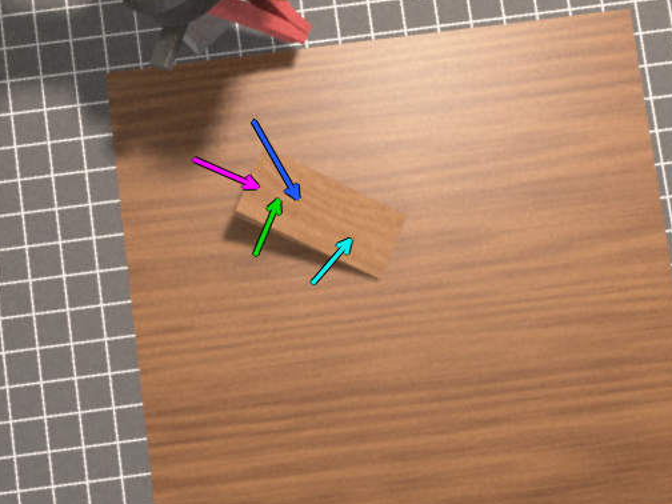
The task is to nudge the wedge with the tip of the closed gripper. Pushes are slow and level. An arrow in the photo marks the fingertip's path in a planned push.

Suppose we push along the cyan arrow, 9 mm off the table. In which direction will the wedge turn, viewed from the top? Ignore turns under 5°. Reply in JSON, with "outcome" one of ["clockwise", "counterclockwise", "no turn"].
{"outcome": "counterclockwise"}
